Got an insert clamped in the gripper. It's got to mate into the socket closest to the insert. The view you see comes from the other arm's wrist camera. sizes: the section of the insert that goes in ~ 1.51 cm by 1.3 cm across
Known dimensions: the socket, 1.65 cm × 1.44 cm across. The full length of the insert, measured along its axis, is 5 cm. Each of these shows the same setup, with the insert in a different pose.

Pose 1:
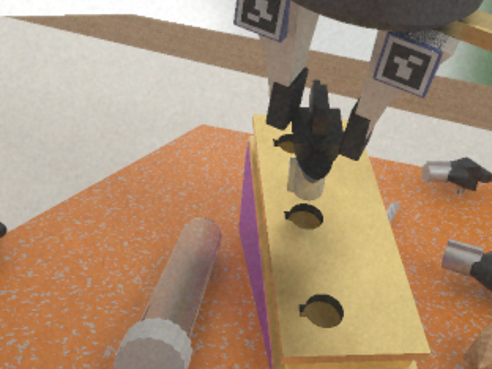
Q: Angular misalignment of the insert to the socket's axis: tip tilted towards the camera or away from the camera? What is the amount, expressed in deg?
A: away, 5°
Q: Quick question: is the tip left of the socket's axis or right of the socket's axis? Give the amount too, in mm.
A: left, 2.6 mm
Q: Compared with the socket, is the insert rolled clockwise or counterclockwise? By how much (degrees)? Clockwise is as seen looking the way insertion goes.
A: clockwise, 4°

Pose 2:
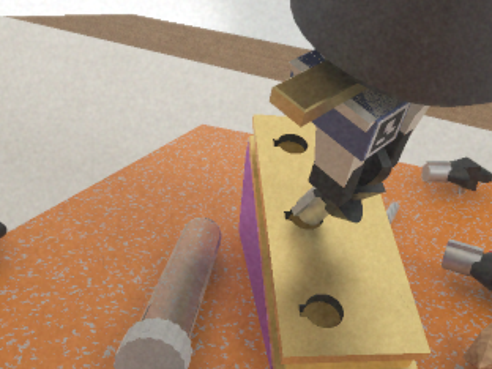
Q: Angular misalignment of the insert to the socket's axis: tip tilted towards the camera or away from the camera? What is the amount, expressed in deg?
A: away, 7°
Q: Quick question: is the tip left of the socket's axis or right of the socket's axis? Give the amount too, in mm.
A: right, 0.2 mm
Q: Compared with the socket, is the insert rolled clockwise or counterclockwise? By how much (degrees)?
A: counterclockwise, 18°

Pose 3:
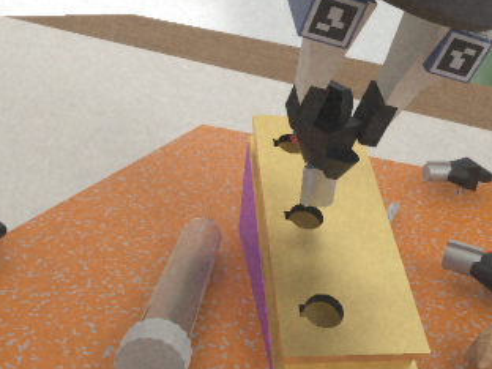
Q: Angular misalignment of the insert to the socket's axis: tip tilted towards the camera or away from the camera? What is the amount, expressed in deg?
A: towards, 13°
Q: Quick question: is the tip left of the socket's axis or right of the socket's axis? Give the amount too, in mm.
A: right, 2.6 mm
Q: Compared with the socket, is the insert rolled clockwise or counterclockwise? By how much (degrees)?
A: counterclockwise, 31°

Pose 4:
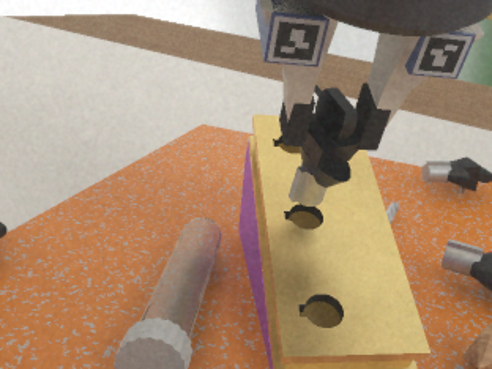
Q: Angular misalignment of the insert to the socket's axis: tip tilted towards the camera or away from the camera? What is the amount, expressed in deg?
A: towards, 1°
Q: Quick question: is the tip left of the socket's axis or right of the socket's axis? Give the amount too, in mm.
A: left, 1.9 mm
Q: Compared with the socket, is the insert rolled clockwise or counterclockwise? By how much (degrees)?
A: counterclockwise, 21°

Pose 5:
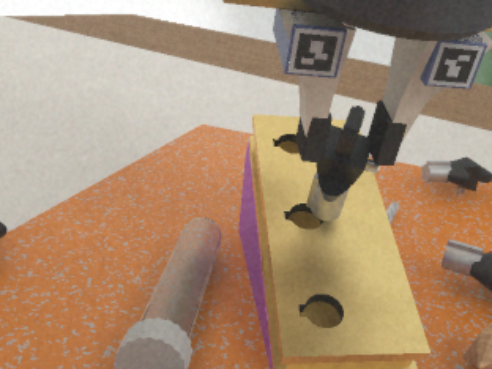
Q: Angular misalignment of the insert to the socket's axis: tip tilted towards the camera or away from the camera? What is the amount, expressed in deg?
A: 0°
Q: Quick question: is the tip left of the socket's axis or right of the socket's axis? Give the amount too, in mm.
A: right, 7.0 mm
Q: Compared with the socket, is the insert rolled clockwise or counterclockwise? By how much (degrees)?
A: clockwise, 24°

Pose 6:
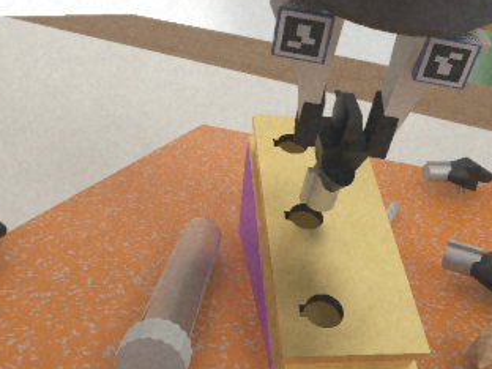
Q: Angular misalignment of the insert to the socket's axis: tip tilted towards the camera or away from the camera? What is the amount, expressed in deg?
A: towards, 2°
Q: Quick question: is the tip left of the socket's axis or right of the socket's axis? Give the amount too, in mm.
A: right, 3.4 mm
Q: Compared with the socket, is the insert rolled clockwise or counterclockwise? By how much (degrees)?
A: counterclockwise, 1°

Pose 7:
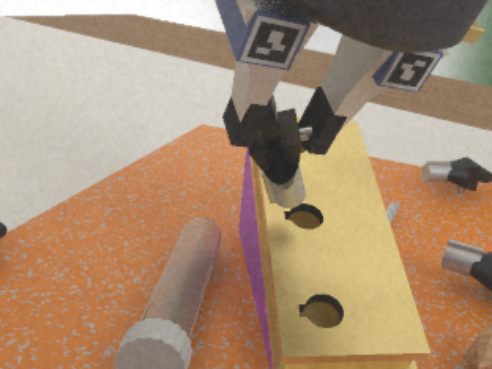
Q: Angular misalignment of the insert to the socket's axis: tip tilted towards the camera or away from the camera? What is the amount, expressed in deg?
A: away, 6°
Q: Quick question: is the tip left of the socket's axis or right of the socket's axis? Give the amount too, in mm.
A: left, 8.5 mm
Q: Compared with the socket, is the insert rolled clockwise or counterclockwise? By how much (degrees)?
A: clockwise, 1°
